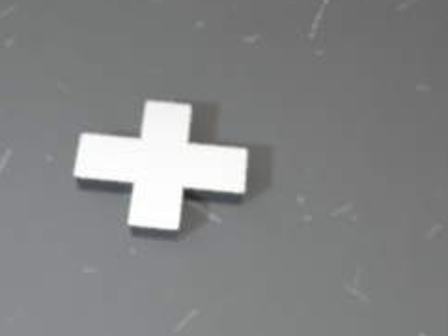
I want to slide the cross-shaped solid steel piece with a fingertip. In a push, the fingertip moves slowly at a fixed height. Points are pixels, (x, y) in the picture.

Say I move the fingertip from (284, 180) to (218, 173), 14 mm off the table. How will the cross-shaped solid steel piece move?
It slides along with almost no turn.
